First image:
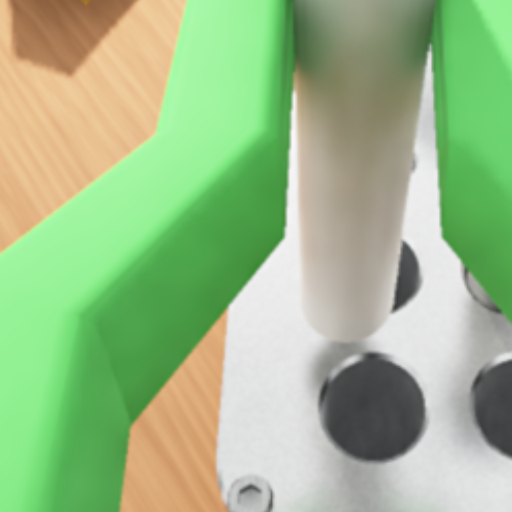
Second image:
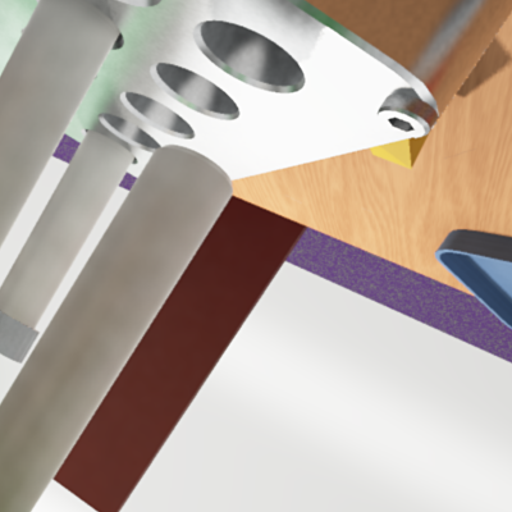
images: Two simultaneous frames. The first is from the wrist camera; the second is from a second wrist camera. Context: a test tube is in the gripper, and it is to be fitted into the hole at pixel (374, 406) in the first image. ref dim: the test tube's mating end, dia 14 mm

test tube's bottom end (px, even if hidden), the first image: (346, 298)
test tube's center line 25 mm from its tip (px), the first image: (350, 225)
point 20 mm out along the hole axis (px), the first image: (375, 346)
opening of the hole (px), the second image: (247, 58)
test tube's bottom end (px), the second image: (195, 168)
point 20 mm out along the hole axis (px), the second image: (166, 193)
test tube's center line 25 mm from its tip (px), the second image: (109, 307)
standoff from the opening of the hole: 12.5 mm
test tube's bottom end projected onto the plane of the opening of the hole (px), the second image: (242, 91)
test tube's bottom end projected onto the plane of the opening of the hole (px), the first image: (347, 336)
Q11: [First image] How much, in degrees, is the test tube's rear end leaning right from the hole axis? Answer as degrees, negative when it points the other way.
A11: +2
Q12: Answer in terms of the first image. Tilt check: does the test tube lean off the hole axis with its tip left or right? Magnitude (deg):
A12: left, 2°
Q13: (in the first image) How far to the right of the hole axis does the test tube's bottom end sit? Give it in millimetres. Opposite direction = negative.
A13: -4.2
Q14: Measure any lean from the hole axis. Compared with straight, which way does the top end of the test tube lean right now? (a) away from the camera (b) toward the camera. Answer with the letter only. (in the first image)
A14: b
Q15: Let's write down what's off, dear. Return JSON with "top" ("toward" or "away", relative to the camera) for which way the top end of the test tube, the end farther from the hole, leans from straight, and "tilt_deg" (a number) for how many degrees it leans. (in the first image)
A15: {"top": "toward", "tilt_deg": 6}
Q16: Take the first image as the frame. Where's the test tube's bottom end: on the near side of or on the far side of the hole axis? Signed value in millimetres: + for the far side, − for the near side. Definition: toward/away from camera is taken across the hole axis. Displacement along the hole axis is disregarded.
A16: +11.0
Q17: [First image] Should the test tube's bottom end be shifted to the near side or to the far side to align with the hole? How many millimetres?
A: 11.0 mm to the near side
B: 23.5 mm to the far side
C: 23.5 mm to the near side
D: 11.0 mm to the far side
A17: A
